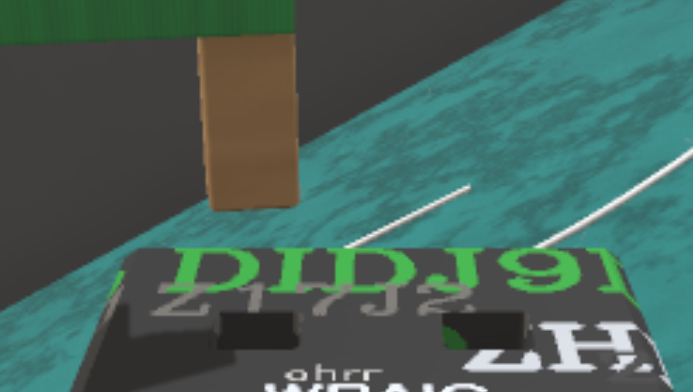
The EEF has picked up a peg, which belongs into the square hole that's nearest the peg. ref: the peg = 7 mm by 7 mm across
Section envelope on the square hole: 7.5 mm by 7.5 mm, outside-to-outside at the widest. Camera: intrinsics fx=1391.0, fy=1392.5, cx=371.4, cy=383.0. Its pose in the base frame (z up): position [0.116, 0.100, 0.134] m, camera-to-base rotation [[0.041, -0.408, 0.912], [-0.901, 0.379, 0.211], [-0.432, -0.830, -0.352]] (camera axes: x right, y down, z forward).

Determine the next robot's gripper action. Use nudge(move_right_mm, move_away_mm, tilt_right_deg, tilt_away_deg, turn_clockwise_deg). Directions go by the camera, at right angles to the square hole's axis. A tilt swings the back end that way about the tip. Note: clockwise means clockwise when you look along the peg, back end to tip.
nudge(-0.1, 0.2, 0, 0, 9)
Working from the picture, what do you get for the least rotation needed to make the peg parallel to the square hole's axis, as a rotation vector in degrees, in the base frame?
[0, 0, 0]
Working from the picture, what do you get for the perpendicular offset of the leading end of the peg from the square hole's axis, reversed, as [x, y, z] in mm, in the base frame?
[0.1, 0.1, 0.1]
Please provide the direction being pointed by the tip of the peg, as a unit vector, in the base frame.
[0.06, 0.43, -0.90]
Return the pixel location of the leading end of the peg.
(252, 196)
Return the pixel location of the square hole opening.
(256, 330)
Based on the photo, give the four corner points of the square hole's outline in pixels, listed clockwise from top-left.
(216, 311), (303, 311), (299, 349), (207, 349)
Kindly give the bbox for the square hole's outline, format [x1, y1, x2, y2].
[207, 311, 303, 349]
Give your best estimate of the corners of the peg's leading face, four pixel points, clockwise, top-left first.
(205, 184), (291, 179), (300, 208), (210, 213)
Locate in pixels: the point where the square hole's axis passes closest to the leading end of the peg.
(250, 195)
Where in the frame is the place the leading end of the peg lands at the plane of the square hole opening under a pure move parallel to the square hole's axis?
(257, 330)
